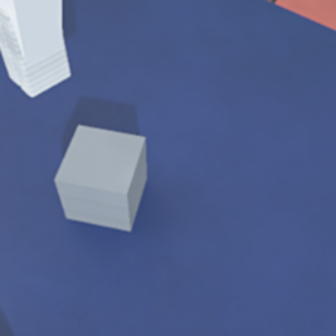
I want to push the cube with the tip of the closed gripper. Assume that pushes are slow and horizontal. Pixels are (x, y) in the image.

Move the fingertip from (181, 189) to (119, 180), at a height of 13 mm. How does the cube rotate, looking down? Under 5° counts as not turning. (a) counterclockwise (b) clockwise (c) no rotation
c
